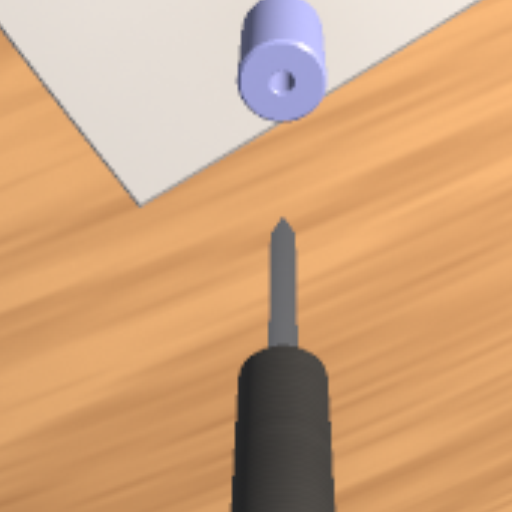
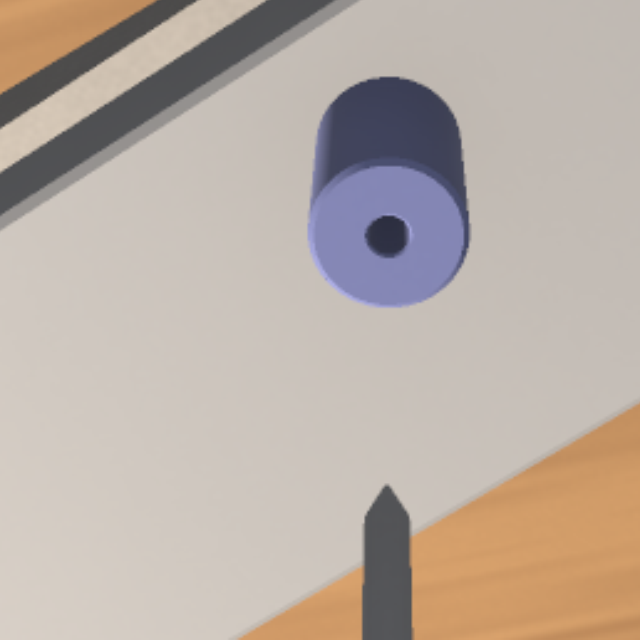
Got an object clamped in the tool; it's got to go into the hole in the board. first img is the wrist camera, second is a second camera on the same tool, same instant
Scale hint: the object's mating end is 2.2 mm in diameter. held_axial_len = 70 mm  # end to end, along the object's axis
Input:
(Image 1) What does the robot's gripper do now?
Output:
It's lined up and straight, so guide it straight in.
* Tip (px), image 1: (283, 218)
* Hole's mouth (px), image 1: (282, 82)
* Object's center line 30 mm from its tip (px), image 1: (283, 432)
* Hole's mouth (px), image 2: (388, 236)
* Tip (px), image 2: (387, 487)
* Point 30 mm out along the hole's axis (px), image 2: (389, 465)
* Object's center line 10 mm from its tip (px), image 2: (387, 599)
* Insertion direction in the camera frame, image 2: [0.00, -0.30, 0.96]
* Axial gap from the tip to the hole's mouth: 32.2 mm
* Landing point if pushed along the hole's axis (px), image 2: (387, 236)
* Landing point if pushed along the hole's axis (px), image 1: (283, 82)
